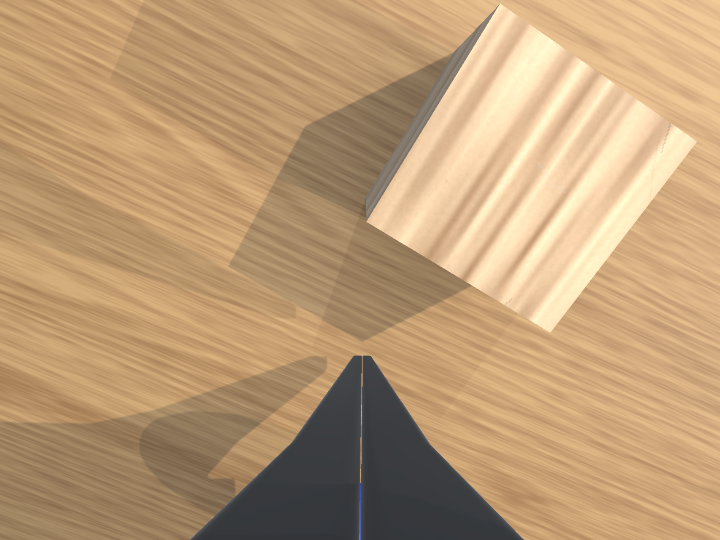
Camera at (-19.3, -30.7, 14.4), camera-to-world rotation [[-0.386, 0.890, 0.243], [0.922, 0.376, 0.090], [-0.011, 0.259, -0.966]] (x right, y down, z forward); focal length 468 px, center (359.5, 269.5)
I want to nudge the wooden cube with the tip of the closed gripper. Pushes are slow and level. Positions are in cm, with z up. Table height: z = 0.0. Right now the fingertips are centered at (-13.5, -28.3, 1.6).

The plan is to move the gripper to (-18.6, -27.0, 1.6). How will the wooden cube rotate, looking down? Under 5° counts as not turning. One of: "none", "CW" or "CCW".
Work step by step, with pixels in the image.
The push goes from (362, 362) to (478, 221).
In the image, it goes mostly up.
The center of mass is at (495, 175). Projected to the push's height, it's at (487, 173).
The push's line passes right of the center of mass.
Pushing up, right of the center of mass, turns it counterclockwise.
Answer: CCW

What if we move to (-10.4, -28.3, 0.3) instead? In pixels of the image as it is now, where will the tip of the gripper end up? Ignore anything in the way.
(327, 421)

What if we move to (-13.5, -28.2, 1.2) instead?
(363, 356)
